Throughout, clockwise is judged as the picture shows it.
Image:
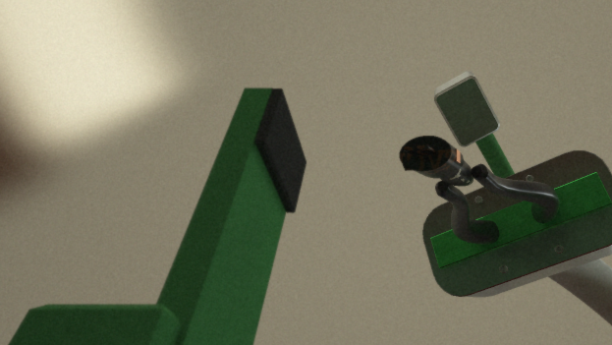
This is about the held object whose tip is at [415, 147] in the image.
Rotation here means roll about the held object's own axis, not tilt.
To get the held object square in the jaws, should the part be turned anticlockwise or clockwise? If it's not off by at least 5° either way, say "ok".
anticlockwise
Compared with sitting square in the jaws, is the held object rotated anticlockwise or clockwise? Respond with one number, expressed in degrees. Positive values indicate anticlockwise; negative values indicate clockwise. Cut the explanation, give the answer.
-20
